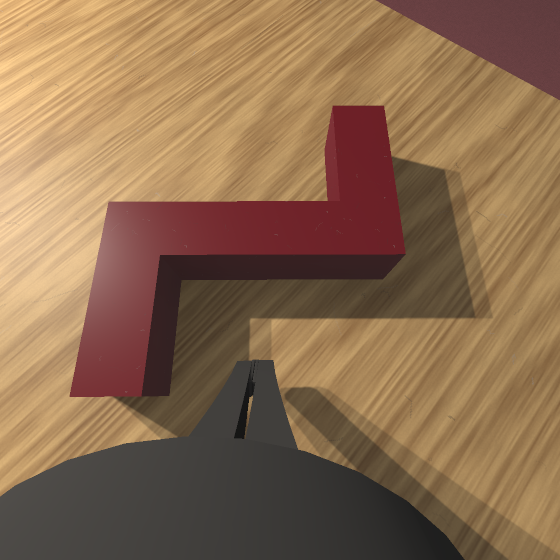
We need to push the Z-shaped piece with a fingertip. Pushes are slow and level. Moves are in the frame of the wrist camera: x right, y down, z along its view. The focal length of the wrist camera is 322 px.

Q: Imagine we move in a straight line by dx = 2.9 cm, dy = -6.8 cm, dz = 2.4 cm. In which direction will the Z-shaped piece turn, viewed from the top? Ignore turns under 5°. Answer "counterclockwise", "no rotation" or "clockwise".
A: counterclockwise
